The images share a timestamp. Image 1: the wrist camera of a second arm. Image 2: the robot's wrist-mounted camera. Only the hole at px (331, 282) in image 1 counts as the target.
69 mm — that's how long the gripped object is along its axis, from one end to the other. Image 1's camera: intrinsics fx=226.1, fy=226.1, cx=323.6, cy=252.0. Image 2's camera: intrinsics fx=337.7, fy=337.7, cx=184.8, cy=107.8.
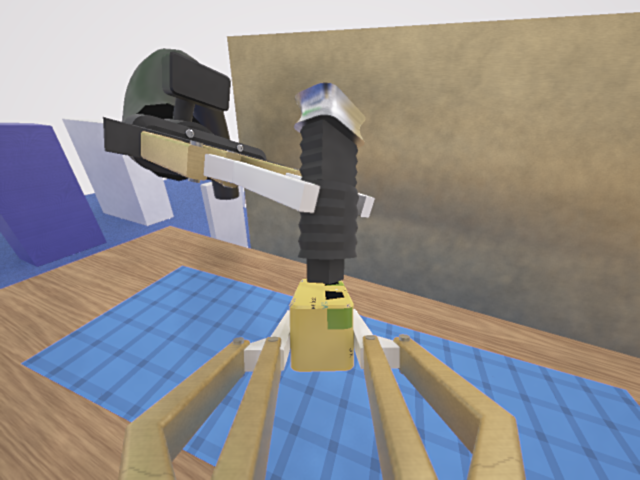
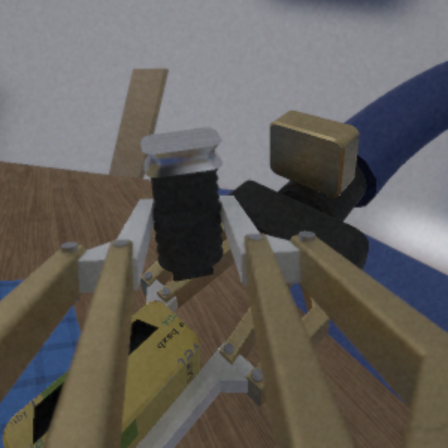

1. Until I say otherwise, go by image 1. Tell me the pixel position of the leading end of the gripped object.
(328, 280)
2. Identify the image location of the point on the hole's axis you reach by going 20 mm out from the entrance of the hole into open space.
(331, 254)
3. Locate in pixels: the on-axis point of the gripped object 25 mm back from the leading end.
(329, 220)
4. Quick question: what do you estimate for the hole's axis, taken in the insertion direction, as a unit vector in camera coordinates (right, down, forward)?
[0.01, 1.00, 0.07]
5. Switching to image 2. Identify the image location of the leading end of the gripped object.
(192, 271)
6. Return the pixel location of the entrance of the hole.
(56, 404)
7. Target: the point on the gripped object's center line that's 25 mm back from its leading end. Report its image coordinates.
(188, 228)
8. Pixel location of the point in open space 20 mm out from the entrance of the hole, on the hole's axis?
(46, 369)
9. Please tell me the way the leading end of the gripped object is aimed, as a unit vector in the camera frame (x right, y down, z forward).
[0.07, 0.93, 0.35]
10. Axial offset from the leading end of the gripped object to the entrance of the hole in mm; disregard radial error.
15 mm
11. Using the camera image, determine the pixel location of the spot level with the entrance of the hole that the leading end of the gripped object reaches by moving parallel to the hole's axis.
(193, 293)
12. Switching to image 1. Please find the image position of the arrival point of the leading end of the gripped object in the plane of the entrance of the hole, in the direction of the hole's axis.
(328, 315)
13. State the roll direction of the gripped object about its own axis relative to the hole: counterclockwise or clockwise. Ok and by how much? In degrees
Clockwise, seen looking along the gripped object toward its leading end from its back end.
36 degrees clockwise
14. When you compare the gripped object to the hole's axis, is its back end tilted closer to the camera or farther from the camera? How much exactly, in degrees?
0 degrees
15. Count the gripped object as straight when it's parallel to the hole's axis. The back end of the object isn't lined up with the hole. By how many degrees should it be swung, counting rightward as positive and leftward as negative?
-2°
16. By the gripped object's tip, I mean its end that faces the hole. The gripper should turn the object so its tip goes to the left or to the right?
So the tip goes to the right.
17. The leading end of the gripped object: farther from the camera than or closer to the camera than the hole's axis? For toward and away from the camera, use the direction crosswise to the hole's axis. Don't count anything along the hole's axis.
closer
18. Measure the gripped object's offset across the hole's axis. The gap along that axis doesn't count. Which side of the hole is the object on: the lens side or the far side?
the lens side
